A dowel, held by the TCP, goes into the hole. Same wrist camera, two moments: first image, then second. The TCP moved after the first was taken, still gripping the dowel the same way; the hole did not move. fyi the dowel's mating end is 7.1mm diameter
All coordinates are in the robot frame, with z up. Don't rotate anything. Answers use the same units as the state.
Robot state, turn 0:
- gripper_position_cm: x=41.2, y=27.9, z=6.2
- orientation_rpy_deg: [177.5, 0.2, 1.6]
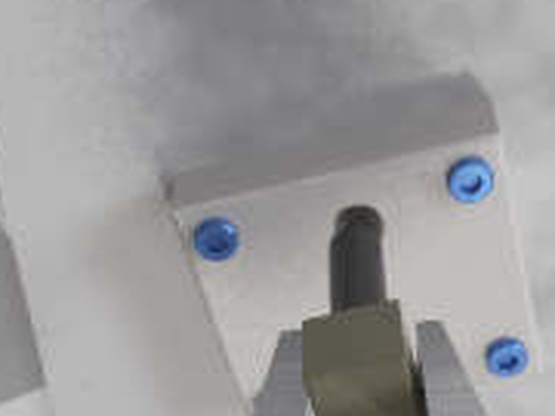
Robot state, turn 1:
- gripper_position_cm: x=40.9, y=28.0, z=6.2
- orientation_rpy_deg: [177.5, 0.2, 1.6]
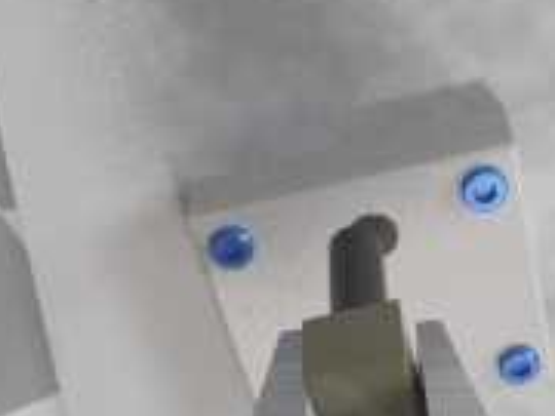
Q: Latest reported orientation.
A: [177.5, 0.2, 1.6]

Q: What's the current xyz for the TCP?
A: x=40.9, y=28.0, z=6.2

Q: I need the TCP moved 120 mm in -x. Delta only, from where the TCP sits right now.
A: x=-12.0, y=0.0, z=0.0
